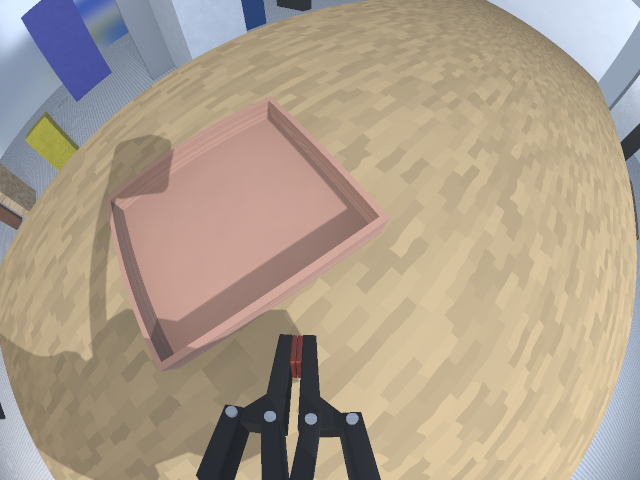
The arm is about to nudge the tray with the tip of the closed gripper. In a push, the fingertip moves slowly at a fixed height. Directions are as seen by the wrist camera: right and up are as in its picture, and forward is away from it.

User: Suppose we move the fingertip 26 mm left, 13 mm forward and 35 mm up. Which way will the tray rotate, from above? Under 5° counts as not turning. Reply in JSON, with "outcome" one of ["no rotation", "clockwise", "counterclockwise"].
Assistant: {"outcome": "no rotation"}
